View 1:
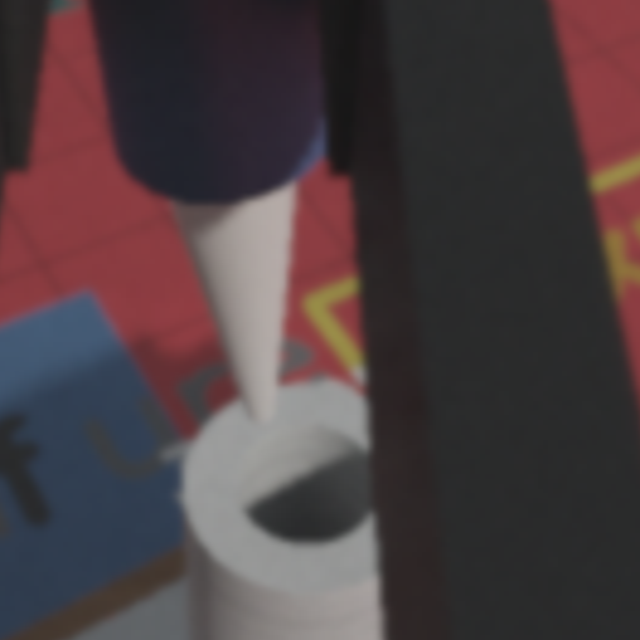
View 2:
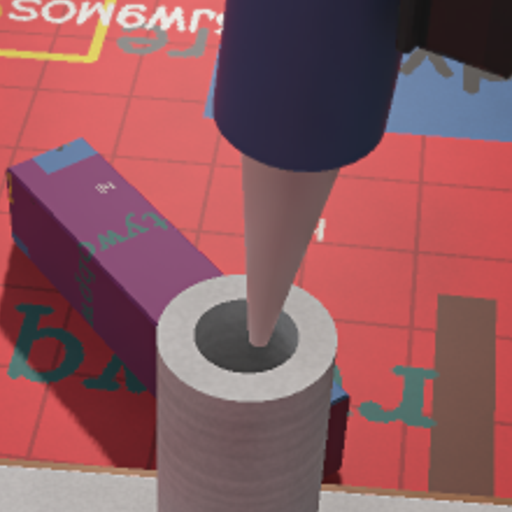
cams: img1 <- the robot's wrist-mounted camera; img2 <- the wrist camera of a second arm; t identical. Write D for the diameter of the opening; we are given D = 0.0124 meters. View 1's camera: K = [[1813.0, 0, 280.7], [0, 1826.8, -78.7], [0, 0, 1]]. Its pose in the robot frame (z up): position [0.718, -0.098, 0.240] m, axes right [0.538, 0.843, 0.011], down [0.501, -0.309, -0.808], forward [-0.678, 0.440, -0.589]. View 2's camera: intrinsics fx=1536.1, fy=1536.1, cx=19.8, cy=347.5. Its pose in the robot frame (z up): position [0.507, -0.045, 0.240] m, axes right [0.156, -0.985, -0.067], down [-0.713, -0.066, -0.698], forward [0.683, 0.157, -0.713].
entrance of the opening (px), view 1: (307, 483)
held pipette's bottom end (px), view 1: (260, 412)
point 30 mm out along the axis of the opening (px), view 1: (314, 235)
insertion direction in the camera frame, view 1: [-0.01, 0.81, 0.59]
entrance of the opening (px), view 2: (246, 335)
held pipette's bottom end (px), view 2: (258, 339)
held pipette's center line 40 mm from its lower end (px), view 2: (308, 59)
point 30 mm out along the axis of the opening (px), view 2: (257, 134)
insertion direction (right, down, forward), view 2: [0.07, 0.70, 0.71]
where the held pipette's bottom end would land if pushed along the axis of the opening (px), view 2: (257, 367)
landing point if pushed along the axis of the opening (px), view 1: (260, 448)
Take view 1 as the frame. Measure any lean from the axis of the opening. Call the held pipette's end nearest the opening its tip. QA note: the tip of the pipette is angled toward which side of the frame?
Right
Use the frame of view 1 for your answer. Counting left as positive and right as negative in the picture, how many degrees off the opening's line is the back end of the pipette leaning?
5°
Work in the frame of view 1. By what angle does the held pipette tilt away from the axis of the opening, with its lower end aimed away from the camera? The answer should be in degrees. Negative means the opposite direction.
0
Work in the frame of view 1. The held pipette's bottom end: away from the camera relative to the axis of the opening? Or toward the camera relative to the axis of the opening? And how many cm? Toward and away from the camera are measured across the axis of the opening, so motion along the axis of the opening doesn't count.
away, 0.35 cm
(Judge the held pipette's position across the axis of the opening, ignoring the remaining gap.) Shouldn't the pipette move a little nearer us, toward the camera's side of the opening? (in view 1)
Yes
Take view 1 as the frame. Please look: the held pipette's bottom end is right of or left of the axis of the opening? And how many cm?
left, 0.42 cm
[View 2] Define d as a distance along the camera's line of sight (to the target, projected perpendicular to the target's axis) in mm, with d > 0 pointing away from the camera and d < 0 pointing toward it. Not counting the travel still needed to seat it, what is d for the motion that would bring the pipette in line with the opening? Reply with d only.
5.2
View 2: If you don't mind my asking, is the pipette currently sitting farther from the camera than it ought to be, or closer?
closer
